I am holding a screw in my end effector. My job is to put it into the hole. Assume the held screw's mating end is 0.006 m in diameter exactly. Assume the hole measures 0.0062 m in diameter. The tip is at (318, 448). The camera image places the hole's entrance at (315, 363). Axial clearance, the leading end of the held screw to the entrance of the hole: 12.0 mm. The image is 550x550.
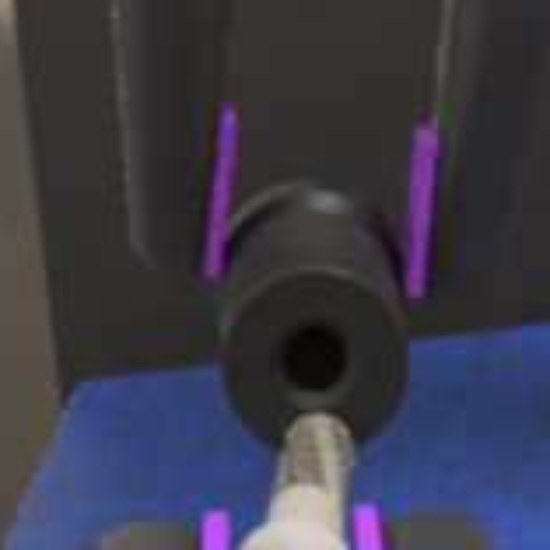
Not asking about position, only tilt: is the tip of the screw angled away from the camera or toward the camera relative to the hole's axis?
away

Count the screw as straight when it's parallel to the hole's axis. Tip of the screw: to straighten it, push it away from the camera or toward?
Toward

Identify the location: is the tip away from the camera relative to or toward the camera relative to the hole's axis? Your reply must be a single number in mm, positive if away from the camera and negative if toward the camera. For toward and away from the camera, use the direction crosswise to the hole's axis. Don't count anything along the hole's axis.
3

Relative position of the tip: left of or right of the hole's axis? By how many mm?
0 mm

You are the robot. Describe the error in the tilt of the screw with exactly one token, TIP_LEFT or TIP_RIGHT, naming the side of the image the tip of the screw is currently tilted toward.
TIP_RIGHT

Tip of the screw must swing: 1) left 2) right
1

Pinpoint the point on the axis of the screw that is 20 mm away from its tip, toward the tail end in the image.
(302, 542)

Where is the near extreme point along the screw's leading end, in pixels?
(316, 413)

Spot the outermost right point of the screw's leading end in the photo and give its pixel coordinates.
(352, 446)

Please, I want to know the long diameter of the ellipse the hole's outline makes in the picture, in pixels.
68 px

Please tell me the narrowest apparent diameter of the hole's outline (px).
66 px

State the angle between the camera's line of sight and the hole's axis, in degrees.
19°

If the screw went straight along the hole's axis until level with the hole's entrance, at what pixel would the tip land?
(315, 396)
